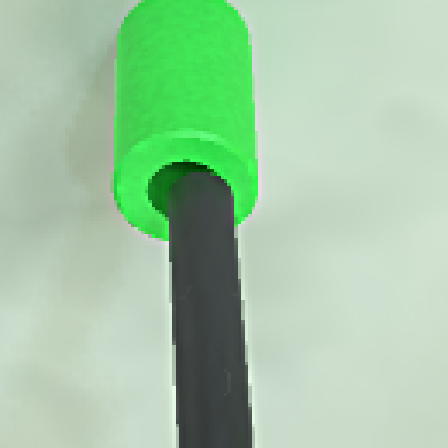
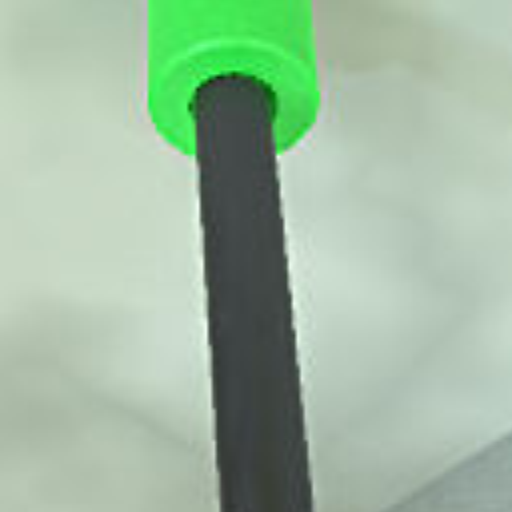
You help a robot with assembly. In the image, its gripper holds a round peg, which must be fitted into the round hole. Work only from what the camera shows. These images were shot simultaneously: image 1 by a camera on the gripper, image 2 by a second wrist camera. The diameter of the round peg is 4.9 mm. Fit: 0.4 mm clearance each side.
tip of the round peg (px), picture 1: [200, 197]
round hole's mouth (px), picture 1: [185, 191]
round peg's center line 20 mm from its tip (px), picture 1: [212, 396]
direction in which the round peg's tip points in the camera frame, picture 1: [0.03, -0.58, 0.82]
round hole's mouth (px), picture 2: [233, 106]
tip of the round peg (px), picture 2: [232, 106]
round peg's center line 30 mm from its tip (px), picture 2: [263, 471]
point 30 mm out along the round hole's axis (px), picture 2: [252, 473]
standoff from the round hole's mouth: 1.4 mm
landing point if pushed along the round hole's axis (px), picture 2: [231, 92]
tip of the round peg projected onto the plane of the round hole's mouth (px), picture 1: [199, 185]
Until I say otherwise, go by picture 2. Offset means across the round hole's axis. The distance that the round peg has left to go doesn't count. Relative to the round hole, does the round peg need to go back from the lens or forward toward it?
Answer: Back from the lens, 1.2 mm.
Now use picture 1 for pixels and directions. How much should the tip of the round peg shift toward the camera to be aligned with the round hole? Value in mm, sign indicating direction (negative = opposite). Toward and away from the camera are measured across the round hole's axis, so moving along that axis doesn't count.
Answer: -0.5
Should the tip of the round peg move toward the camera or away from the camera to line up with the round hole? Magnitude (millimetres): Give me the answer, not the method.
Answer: away, 0.5 mm
